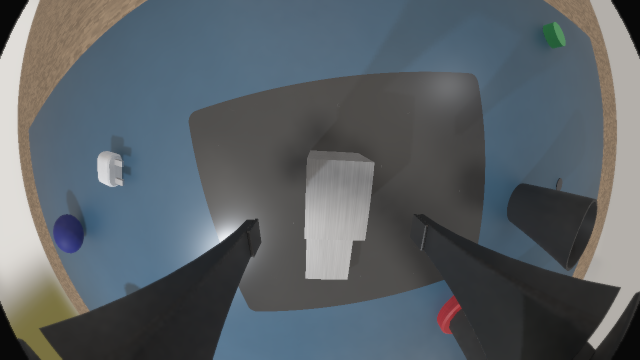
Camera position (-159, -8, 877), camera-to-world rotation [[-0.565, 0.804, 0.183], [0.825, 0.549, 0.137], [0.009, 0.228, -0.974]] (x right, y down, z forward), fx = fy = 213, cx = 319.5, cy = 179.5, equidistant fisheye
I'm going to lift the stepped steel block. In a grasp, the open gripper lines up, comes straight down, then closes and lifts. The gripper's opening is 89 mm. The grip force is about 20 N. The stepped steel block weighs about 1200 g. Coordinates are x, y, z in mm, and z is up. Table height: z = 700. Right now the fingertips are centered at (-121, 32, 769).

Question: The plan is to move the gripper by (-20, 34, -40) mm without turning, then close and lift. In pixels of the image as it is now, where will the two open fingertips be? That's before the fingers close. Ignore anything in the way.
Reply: (326, 211) and (434, 205)

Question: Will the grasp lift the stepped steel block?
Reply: No.
